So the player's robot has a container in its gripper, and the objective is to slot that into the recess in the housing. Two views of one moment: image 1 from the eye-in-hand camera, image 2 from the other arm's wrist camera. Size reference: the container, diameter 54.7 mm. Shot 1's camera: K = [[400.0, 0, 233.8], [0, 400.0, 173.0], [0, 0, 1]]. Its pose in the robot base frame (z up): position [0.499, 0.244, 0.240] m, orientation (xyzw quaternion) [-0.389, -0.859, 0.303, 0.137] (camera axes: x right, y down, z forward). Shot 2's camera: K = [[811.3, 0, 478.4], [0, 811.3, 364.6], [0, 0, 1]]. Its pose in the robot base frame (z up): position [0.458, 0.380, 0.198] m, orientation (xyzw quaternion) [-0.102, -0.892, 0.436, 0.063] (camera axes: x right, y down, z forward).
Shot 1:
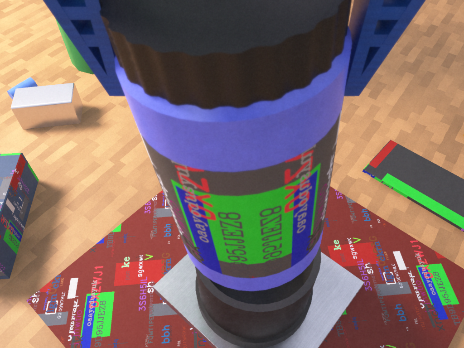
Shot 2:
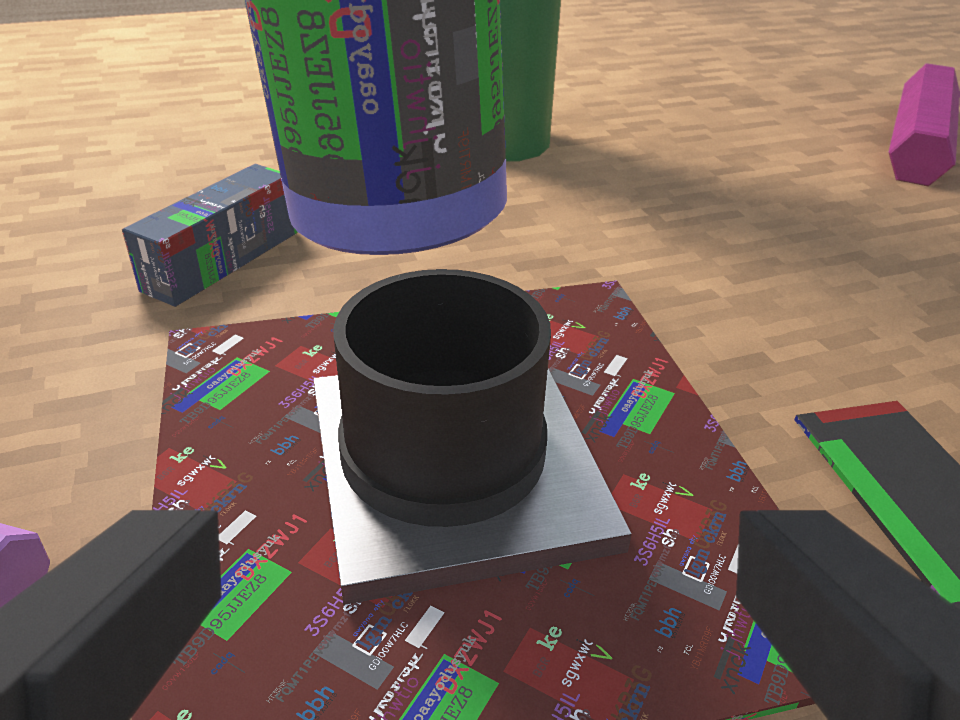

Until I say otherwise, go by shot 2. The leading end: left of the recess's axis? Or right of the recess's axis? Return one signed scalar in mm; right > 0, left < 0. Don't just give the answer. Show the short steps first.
Leading end at (399, 208), recess at (442, 325)
Gap along the axis ≈ 40.9 mm
Pushed straight in, it lands at (404, 339)
Its miss has a component of 38.3 px left
Scale that way ≈ 3.48 px/mm
Offset = 38.3 / 3.48 = 11.0 mm
So: -11.0
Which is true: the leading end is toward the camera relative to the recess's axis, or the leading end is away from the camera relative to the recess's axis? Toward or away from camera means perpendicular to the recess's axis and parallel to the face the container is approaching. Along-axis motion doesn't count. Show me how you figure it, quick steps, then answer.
Shot 2: leading end at (399, 208), recess at (442, 325)
Shot 1: leading end at (252, 226), recess at (257, 248)
Let g be the gap along the axis, d the offset away from shot 2's camera, and s the offset to the right in shot 2
s ≈ -11.0 mm
In shot 2 it looks 29.4 mm out along the axis: 0.82 g + 0.57 d + 0.02 s = 29.4
In shot 1 it looks -2.8 mm across the axis (right is positive): -0.71 d + 0.7 s = -2.8
Solving: g = 40.9 mm, d = -6.9 mm
So: Toward
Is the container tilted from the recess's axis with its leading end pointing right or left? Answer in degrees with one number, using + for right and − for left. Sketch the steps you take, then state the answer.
Leading end at (399, 208)
30 mm back along its center line: (385, 88)
If it were straight, that would be at (395, 90)
The difference has a component of 10.0 px left
At about 4.35 px/mm, that's 10.0 / 4.35 = 2.3 mm
Its upper end leans asin(2.3 / 30) = 4° that way, so its leading end points right
So: 4
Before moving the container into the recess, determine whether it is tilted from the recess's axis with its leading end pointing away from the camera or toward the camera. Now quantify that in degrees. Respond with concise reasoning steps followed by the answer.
If it were straight, the container would be seen about 63° from end-on
It's seen about 67° from end-on
Its upper end leans 67 - 63 = 4° away from the camera, so its leading end points toward the camera
So: Toward, 4°
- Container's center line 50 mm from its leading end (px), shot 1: (242, 140)
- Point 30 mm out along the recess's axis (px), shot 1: (260, 215)
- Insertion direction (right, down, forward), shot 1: [0.00, 0.63, 0.78]
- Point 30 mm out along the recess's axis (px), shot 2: (442, 233)
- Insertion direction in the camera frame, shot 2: [-0.02, 0.79, 0.61]
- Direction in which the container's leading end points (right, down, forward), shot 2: [0.06, 0.82, 0.57]
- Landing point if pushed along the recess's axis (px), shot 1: (249, 271)
